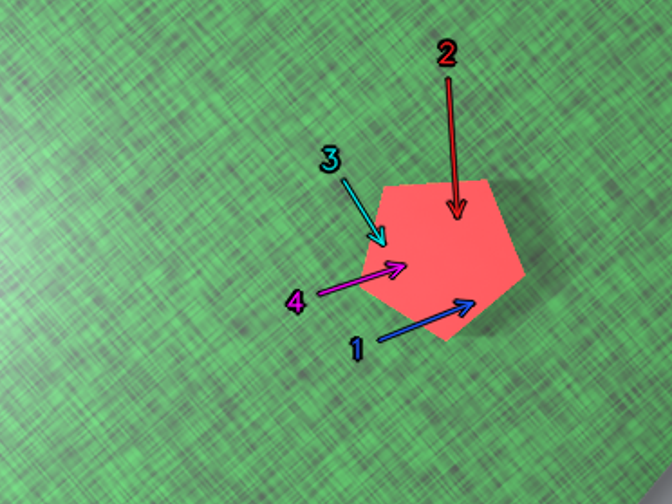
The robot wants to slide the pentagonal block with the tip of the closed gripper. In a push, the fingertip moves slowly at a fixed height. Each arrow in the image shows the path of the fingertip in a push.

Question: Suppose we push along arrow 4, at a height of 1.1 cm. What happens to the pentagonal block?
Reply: It slides along with almost no turn.
